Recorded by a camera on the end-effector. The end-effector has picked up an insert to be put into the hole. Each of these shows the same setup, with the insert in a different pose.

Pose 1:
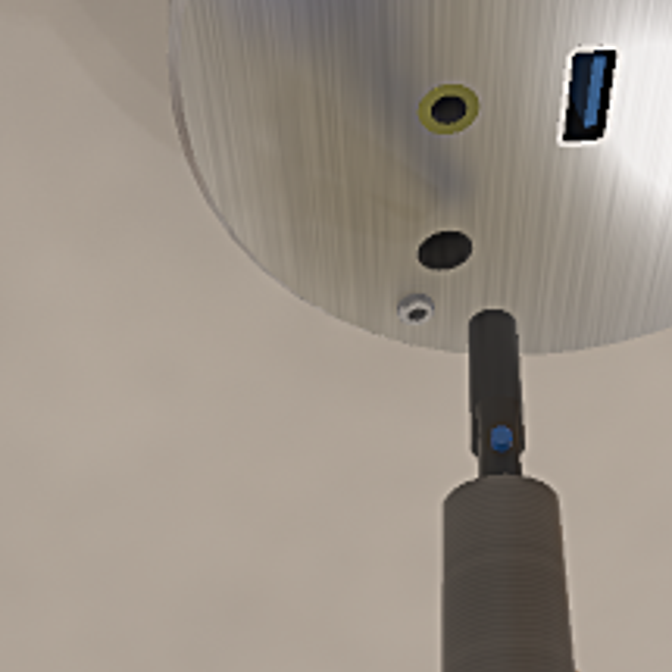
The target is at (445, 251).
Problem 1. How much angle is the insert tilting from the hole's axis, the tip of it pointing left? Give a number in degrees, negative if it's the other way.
-10.3
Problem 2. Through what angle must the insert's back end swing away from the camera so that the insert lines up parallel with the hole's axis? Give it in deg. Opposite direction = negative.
2.2
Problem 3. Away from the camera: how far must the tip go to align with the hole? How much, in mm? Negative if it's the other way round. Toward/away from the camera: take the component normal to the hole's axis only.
-2
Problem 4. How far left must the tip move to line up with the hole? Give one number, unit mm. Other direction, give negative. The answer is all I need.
3
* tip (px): (492, 324)
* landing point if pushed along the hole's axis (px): (471, 253)

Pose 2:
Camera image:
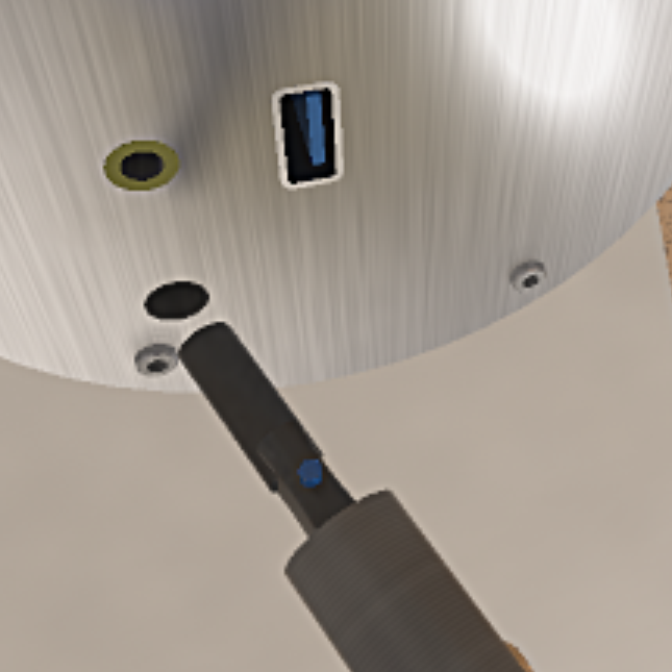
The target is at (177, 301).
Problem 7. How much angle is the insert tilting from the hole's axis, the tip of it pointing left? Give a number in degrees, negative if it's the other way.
20.7
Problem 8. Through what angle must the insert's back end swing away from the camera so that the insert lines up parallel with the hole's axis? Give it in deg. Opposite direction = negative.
-6.7
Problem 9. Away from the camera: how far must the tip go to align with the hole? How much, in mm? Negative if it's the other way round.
8
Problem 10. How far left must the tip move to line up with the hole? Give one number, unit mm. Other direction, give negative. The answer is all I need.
2
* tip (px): (203, 341)
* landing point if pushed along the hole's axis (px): (186, 251)
